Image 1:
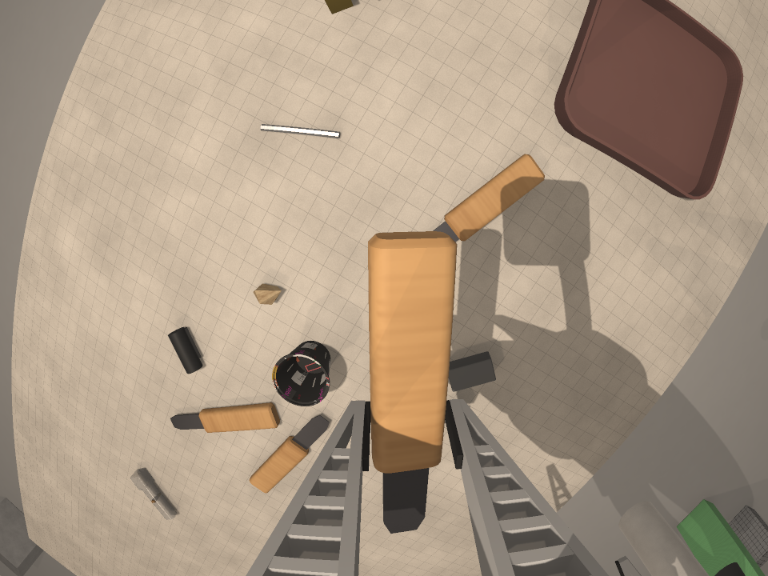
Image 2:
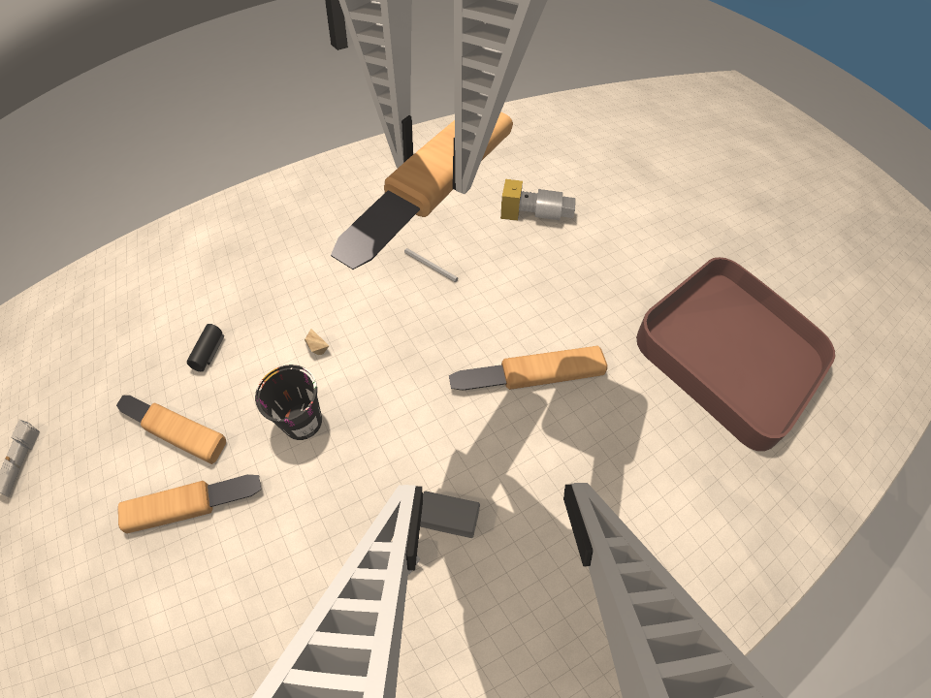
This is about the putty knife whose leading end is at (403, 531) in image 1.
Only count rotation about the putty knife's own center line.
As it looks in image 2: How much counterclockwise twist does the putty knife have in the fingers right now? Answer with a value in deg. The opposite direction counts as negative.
-10
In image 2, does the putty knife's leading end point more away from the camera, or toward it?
toward
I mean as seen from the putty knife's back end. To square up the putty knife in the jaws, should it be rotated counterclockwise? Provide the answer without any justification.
no
